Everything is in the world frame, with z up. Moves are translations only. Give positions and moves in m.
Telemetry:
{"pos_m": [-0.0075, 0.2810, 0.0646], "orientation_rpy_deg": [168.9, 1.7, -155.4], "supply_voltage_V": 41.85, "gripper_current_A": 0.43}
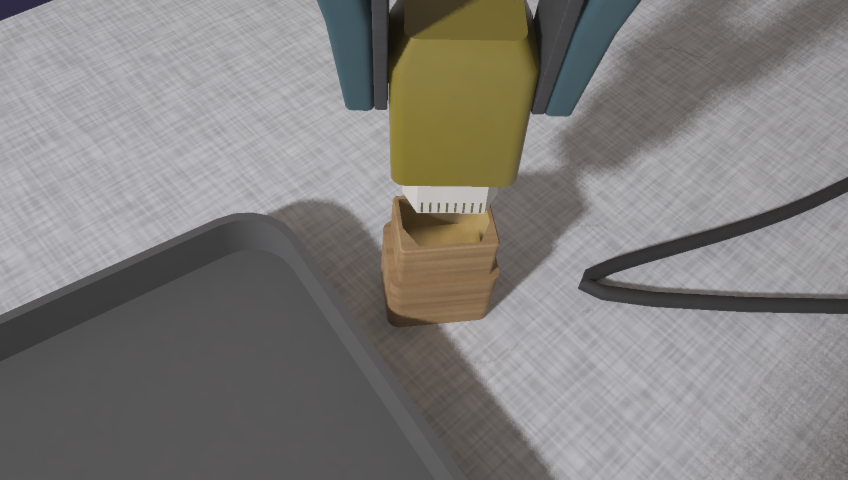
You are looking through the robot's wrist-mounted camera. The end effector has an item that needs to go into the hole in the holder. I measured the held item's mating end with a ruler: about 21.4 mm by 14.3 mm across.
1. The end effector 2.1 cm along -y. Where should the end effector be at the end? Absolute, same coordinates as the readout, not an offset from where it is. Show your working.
Now at [-0.0075, 0.2810, 0.0646]
Move by [0.0000, -0.0210, 0.0000]
x: -0.0075 + 0.0000 = -0.0075
y: 0.2810 - 0.0210 = 0.2600
z: 0.0646 + 0.0000 = 0.0646
So: [-0.0075, 0.2600, 0.0646]
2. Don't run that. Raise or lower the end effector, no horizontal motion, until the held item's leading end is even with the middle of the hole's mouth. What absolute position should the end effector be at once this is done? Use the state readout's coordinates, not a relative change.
[-0.0075, 0.2810, 0.0493]
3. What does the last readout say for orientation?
[168.9, 1.7, -155.4]
